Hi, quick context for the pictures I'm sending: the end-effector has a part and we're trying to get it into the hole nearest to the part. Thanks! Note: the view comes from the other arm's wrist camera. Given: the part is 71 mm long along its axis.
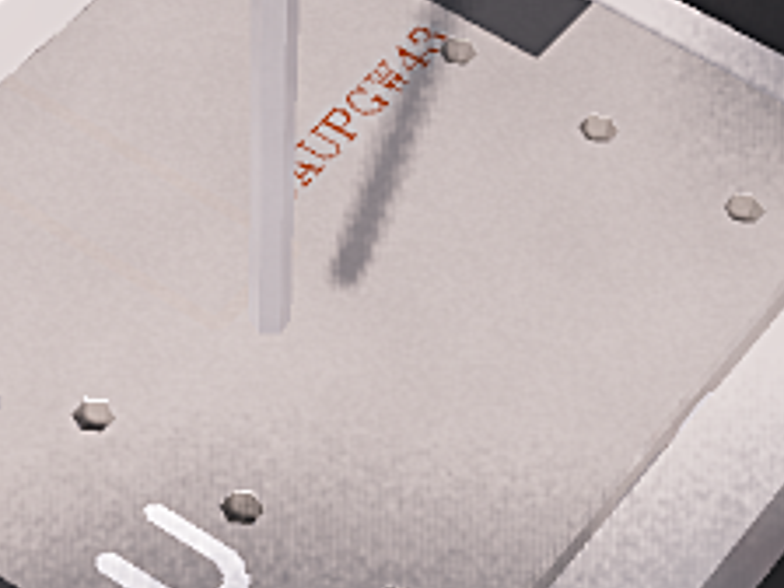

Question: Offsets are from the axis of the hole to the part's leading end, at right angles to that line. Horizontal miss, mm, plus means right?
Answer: 1 mm
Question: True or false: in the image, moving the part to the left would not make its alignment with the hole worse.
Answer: True
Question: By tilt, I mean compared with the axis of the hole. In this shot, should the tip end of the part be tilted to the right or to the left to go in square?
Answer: It should be tilted to the left.
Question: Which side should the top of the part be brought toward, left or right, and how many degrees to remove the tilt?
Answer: Right, 3°
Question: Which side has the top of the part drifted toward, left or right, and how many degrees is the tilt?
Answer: Left, 3°
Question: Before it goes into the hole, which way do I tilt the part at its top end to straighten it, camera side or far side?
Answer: Far side
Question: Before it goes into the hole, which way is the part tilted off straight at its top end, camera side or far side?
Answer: Camera side
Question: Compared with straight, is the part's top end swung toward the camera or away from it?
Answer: The top end is swung toward the camera.
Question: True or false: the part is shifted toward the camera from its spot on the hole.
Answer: False
